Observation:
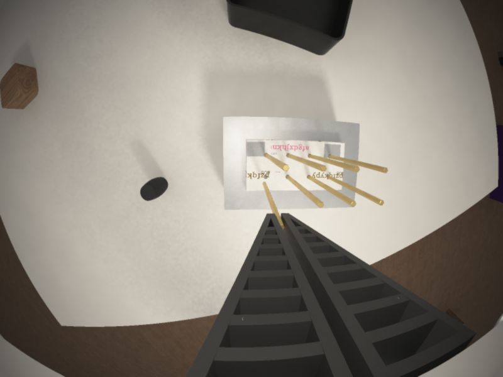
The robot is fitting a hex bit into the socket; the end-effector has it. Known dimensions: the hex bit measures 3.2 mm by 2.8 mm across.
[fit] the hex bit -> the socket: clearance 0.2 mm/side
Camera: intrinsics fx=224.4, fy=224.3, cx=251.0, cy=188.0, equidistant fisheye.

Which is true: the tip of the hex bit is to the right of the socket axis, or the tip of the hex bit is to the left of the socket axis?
Left

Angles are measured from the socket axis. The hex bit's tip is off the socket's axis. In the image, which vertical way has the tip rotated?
Up

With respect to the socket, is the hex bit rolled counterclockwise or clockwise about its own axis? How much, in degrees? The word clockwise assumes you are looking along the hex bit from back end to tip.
Can't tell exactly from this view: somewhere between 12 degrees clockwise and 48 degrees counterclockwise. A closer look or another angle would help.

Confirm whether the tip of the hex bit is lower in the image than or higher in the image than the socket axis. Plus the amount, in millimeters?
Lower, 4.1 mm

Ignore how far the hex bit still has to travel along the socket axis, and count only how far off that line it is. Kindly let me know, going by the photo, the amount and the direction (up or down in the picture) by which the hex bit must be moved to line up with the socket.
Up, 4.1 mm

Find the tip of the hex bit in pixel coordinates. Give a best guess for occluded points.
x=264, y=183

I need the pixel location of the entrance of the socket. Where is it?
x=265, y=176

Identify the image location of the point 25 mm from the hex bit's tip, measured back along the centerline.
x=267, y=191

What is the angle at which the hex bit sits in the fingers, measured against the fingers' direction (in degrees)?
0 degrees

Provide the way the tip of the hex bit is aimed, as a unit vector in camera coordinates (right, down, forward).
[-0.03, -0.25, 0.97]

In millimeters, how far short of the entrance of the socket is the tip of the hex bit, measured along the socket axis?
Unclear from nearly end-on: about 0 to 12 mm. A side view would help.

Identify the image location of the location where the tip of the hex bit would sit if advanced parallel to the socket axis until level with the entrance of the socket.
x=263, y=181

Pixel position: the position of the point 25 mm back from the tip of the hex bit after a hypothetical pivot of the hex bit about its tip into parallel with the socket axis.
x=268, y=190
